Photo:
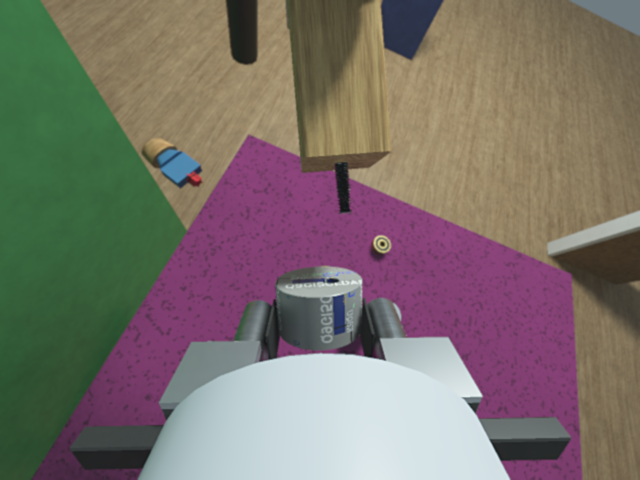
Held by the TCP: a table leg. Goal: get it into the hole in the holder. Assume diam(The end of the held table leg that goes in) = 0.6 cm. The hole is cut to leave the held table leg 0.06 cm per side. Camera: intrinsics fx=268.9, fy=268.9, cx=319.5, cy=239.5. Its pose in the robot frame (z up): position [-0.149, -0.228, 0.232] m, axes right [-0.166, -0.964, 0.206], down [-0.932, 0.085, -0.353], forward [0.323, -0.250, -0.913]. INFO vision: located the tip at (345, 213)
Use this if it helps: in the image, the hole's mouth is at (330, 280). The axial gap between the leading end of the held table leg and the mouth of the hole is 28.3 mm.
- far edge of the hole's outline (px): (330, 277)
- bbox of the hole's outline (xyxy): [322, 277, 339, 283]
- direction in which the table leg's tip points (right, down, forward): [0.09, 0.99, 0.09]
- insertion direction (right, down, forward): [0.03, 0.98, 0.20]
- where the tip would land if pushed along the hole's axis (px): (346, 279)
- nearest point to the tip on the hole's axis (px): (328, 214)

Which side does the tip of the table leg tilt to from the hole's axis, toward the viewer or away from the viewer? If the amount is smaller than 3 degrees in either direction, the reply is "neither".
toward

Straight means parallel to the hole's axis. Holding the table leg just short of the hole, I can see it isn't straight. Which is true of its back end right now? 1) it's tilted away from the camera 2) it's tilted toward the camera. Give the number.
1

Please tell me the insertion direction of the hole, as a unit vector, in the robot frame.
[-0.85, 0.00, -0.52]

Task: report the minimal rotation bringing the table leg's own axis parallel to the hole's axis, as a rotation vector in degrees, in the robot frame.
[1, -7, -1]

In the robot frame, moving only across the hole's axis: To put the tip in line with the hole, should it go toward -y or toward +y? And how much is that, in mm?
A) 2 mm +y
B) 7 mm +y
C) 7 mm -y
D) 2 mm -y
B

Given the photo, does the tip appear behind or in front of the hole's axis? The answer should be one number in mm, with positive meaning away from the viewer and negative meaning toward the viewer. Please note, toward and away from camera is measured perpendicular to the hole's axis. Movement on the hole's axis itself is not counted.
1

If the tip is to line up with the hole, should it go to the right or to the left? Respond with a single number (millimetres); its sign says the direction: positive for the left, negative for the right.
7

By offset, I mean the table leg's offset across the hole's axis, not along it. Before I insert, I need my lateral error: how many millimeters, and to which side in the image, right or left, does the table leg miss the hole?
7 mm, right
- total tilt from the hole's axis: 7 degrees
